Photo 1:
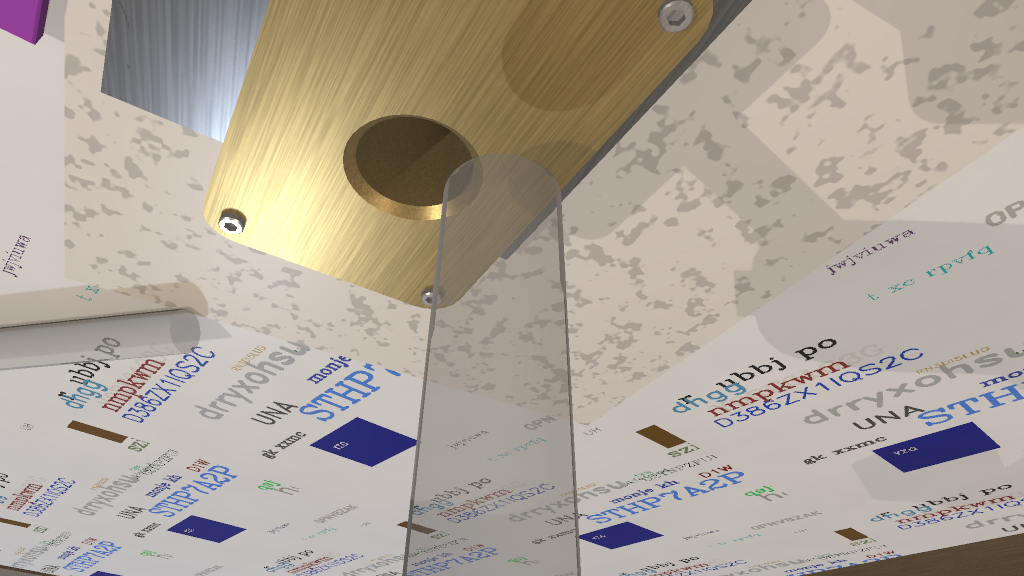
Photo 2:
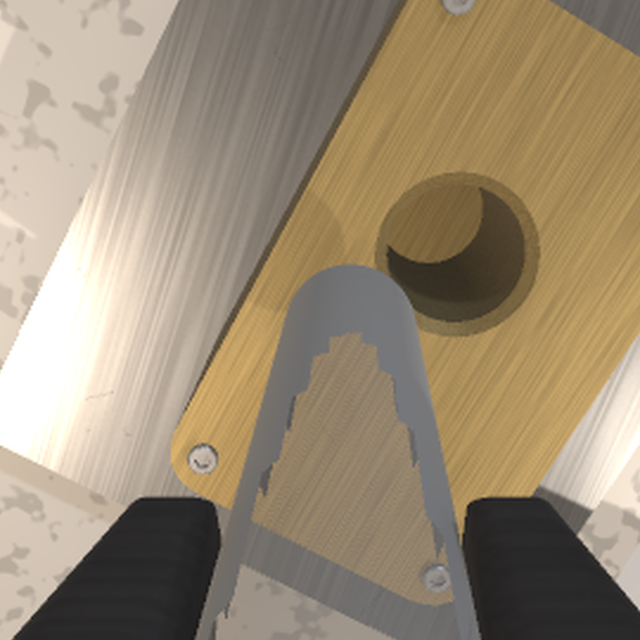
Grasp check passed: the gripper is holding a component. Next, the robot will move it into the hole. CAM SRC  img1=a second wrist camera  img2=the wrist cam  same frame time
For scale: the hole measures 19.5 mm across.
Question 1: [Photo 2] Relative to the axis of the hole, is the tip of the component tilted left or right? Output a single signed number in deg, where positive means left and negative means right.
-1

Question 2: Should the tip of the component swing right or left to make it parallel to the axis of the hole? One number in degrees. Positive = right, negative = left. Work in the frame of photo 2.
-1

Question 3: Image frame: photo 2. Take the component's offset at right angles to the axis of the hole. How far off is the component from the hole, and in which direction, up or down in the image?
7 mm down

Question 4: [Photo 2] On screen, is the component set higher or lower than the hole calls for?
lower

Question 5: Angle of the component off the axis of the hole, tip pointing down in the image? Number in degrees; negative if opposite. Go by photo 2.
-1

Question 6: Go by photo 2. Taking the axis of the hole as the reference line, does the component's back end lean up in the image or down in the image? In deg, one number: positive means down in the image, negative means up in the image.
1

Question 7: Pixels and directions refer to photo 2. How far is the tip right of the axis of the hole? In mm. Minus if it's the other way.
-15
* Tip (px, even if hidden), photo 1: [502, 194]
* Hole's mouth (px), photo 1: [413, 171]
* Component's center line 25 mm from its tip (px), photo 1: [498, 336]
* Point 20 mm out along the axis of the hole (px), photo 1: [397, 264]
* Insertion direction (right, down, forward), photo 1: [0.03, -0.79, 0.61]
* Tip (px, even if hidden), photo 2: [350, 327]
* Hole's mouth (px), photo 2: [457, 256]
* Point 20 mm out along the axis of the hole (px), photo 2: [474, 285]
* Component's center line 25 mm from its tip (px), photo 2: [348, 384]
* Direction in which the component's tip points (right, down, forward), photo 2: [0.00, -0.33, 0.94]
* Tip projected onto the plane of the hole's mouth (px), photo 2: [349, 307]
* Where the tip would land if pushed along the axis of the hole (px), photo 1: [505, 141]
